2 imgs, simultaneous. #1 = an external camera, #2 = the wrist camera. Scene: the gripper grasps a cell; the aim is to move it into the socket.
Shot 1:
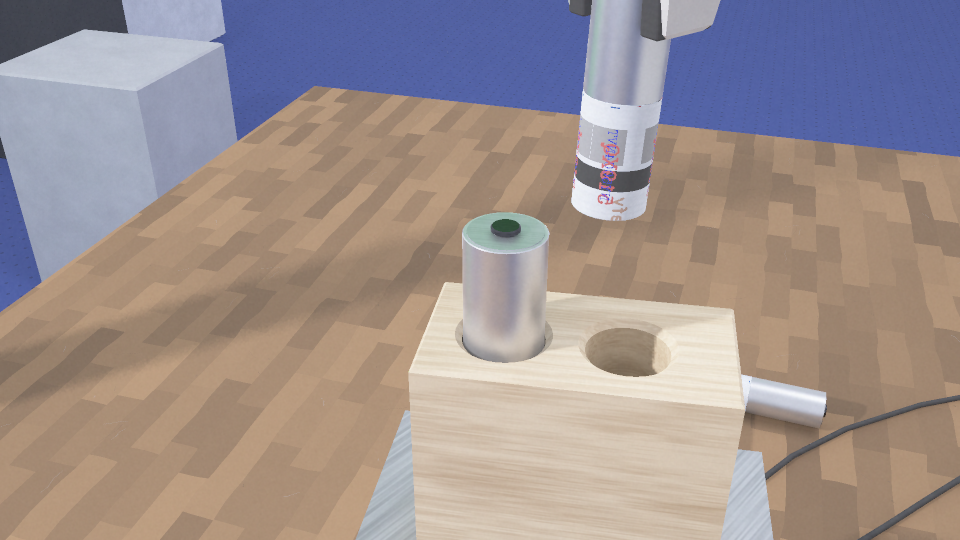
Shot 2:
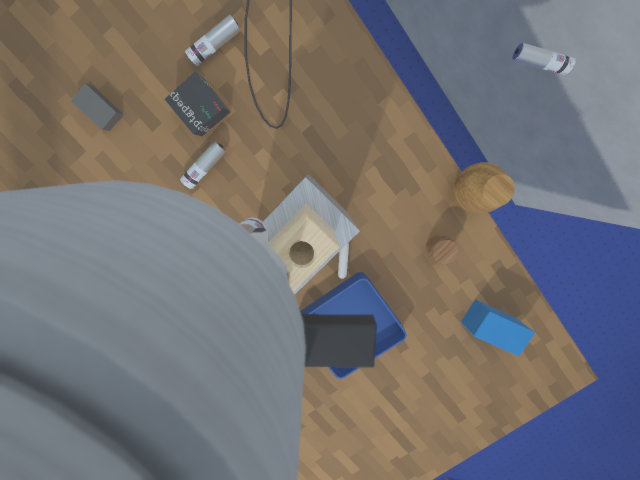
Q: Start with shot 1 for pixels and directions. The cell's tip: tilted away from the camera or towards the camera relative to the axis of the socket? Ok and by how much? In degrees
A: towards, 1°
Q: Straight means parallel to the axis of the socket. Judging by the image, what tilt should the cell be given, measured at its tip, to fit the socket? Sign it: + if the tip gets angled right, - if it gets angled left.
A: 2°
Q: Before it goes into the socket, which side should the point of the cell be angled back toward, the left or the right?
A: It should be angled back toward the right.
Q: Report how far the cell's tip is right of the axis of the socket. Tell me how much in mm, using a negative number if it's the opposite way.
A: -7.5
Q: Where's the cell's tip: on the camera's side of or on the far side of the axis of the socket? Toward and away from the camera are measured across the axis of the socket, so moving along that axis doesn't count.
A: far side
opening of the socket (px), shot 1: [628, 346]
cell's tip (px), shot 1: [608, 205]
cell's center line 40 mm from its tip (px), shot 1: [628, 45]
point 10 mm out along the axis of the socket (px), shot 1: [632, 307]
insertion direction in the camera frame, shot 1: [0.00, 0.86, 0.51]
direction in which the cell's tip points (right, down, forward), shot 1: [-0.04, 0.87, 0.50]
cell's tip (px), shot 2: [253, 230]
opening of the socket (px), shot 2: [301, 253]
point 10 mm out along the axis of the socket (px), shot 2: [301, 257]
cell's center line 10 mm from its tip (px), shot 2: [250, 233]
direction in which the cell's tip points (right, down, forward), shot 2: [-0.03, -0.19, 0.98]
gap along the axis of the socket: 15.4 mm
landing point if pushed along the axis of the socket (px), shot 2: [257, 226]
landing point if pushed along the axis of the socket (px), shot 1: [603, 259]
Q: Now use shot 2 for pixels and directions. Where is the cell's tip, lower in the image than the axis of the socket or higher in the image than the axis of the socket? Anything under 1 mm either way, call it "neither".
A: higher
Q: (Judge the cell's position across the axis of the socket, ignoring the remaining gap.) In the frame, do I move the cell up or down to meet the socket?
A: down
